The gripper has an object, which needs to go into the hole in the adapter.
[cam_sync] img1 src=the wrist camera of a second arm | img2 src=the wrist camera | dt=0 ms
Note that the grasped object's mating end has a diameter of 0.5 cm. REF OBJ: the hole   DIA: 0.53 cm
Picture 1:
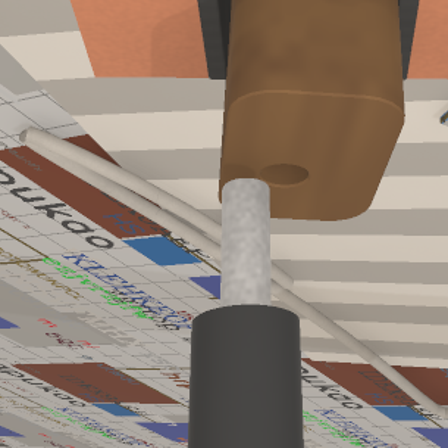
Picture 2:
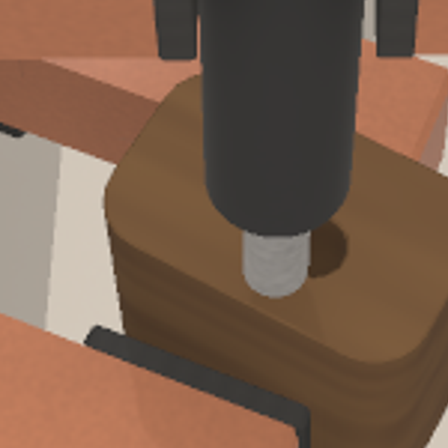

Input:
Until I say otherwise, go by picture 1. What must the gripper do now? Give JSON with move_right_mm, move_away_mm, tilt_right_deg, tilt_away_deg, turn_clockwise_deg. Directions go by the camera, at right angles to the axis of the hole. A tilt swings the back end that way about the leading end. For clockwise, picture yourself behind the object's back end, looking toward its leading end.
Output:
{"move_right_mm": 4.1, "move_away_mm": 1.4, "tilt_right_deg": -2, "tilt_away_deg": 0, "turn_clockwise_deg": 0}
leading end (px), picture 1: (245, 188)
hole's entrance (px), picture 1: (284, 176)
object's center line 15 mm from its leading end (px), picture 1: (245, 329)
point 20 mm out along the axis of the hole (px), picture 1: (280, 364)
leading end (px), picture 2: (275, 269)
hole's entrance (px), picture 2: (313, 245)
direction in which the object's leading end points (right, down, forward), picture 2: [-0.06, 0.63, 0.77]
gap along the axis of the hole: 0.2 cm
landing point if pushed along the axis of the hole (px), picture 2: (275, 281)
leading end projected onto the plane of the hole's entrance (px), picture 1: (246, 169)
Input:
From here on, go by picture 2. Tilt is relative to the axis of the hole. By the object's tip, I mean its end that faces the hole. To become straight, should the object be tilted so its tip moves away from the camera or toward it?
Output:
It should be tilted so its tip moves away from the camera.
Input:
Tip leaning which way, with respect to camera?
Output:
Toward the camera.
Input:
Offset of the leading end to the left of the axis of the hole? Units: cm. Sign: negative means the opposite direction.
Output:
+0.3
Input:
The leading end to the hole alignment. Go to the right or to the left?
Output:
right
